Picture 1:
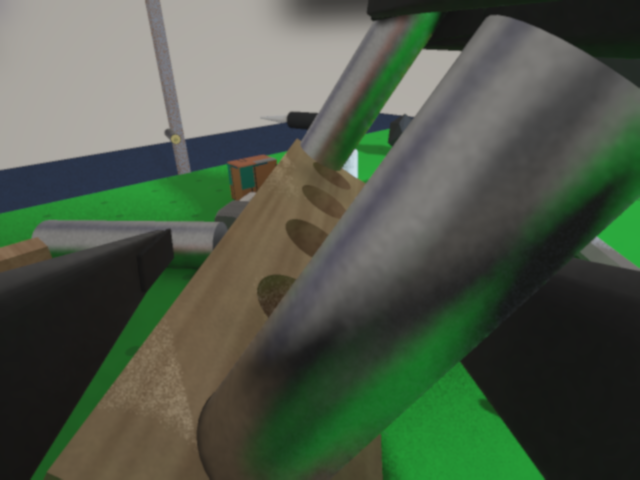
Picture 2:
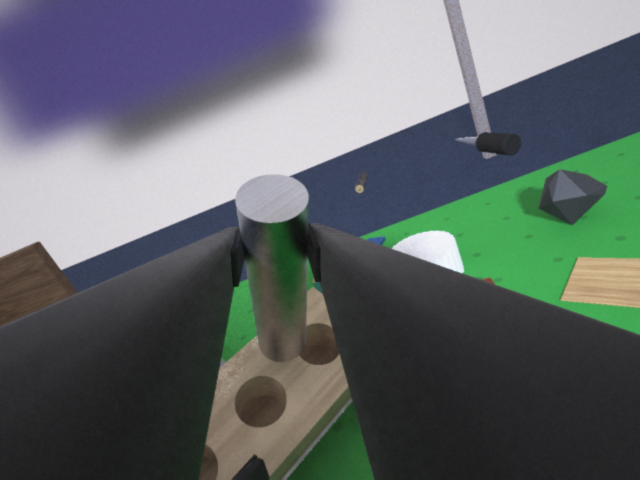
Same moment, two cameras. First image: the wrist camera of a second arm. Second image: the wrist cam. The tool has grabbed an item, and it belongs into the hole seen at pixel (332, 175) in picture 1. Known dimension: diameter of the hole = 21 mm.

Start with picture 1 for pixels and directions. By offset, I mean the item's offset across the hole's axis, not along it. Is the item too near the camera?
Yes
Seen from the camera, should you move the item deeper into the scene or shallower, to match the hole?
Deeper
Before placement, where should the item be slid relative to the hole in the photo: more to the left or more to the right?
It should be slid more to the right.
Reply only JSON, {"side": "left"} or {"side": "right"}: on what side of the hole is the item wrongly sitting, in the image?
{"side": "left"}
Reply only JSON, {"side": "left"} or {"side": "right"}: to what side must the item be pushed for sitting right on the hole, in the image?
{"side": "right"}
